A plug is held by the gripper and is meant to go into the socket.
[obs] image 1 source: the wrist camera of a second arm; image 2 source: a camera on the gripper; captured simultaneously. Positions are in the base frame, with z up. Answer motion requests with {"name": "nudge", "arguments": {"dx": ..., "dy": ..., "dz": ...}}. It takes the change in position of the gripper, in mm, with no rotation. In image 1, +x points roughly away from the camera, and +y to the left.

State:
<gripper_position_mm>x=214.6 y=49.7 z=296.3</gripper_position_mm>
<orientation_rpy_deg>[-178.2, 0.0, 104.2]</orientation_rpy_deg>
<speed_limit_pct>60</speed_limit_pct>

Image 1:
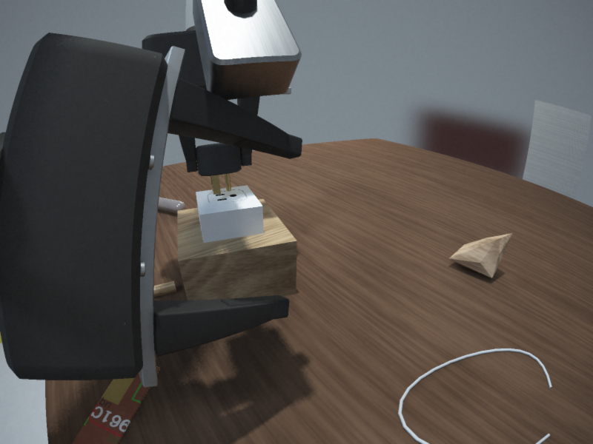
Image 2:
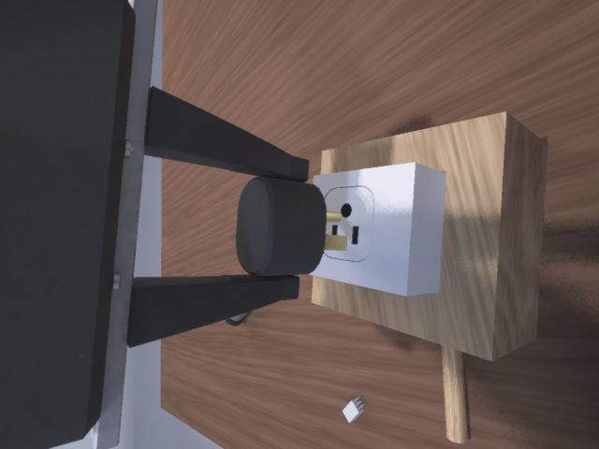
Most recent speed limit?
60%
